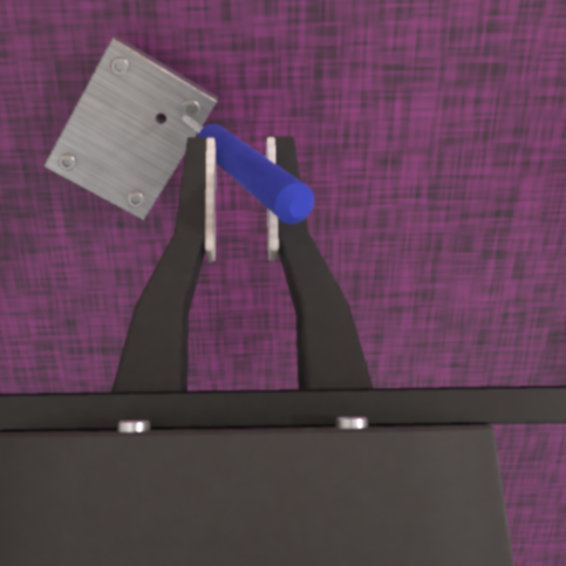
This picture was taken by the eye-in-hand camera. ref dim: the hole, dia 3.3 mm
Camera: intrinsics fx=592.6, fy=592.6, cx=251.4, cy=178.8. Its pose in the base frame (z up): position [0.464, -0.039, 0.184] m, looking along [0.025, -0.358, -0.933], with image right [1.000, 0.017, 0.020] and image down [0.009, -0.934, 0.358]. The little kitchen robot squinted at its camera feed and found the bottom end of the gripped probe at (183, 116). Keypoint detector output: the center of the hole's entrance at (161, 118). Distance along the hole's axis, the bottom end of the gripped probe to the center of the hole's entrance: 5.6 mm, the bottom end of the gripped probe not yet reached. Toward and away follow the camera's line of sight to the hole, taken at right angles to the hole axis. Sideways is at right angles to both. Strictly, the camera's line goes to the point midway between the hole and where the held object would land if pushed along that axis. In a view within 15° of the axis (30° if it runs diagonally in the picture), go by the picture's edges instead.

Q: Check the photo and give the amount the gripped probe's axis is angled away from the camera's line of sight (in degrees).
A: 19 deg
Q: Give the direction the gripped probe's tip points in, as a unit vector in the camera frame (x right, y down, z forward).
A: [-0.37, -0.30, 0.88]
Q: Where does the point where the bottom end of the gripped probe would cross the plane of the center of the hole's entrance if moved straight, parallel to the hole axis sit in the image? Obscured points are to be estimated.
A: (184, 111)
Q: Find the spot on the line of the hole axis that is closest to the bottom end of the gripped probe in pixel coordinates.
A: (158, 123)
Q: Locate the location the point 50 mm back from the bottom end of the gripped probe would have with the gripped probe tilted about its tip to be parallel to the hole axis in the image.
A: (160, 181)
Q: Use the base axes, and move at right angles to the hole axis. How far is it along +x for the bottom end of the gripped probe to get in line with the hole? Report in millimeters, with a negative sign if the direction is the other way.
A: -6.9
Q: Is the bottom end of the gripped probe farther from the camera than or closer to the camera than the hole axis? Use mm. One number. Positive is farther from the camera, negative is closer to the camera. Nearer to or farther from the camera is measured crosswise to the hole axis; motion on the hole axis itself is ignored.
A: -4.7
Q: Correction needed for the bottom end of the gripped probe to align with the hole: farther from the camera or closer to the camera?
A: farther
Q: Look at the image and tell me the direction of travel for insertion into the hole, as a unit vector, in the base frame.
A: [0.00, 0.00, -1.00]
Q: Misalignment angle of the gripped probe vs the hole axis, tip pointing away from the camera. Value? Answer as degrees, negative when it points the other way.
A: 10
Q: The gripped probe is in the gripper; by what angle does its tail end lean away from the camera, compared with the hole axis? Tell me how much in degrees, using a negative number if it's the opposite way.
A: -10
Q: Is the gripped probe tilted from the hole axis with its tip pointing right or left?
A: left
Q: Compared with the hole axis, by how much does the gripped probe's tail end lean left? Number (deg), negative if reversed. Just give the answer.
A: -18
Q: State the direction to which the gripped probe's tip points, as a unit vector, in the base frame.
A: [-0.35, -0.04, -0.94]
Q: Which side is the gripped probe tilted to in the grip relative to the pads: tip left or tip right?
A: left
